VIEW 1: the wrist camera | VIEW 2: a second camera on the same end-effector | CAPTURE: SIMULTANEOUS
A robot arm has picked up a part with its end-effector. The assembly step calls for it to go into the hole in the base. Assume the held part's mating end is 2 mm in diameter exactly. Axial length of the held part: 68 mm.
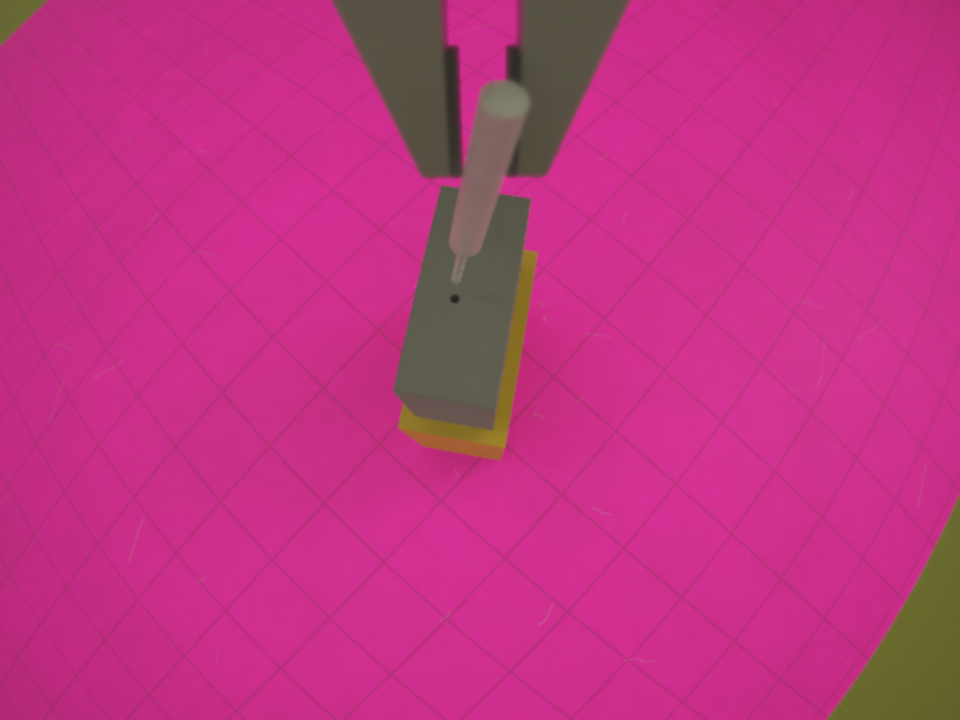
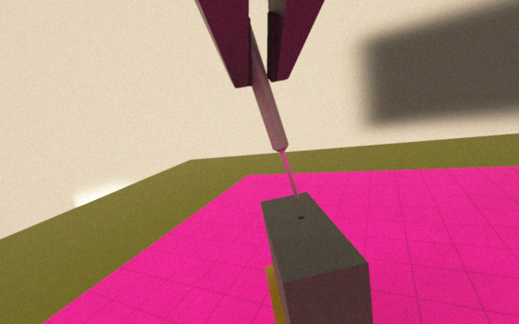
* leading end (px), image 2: (298, 200)
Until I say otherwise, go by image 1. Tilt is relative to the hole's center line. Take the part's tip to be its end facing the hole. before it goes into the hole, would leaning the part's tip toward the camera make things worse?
no
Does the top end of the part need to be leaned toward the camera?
No
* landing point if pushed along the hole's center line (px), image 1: (456, 295)
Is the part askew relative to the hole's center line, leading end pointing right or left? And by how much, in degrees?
left, 8°
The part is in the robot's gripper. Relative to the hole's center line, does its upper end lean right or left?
right
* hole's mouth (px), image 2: (301, 217)
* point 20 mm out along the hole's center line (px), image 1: (449, 265)
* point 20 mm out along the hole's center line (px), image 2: (294, 171)
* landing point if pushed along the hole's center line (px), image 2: (301, 218)
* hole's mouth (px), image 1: (454, 298)
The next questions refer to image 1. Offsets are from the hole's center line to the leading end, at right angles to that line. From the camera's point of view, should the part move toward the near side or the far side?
Toward the near side.
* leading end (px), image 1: (454, 283)
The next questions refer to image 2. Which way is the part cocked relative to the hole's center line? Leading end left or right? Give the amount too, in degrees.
right, 8°
